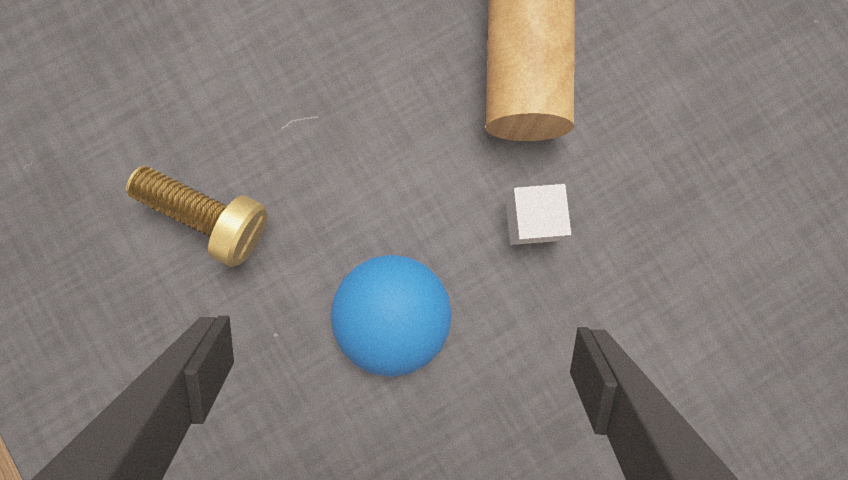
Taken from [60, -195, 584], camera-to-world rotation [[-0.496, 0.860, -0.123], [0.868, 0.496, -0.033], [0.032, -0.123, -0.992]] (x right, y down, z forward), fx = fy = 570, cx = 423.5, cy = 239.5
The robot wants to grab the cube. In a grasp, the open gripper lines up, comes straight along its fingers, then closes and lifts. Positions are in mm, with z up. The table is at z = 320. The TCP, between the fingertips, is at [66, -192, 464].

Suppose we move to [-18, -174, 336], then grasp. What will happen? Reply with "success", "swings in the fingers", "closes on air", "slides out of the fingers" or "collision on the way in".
success

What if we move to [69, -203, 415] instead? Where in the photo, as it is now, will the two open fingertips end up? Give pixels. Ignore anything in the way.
[246, 320] and [487, 328]

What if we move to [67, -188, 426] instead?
[285, 341] and [542, 349]

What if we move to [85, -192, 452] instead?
[203, 412] and [516, 420]

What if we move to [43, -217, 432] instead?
[234, 209] and [495, 219]

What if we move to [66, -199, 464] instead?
[203, 321] and [543, 332]
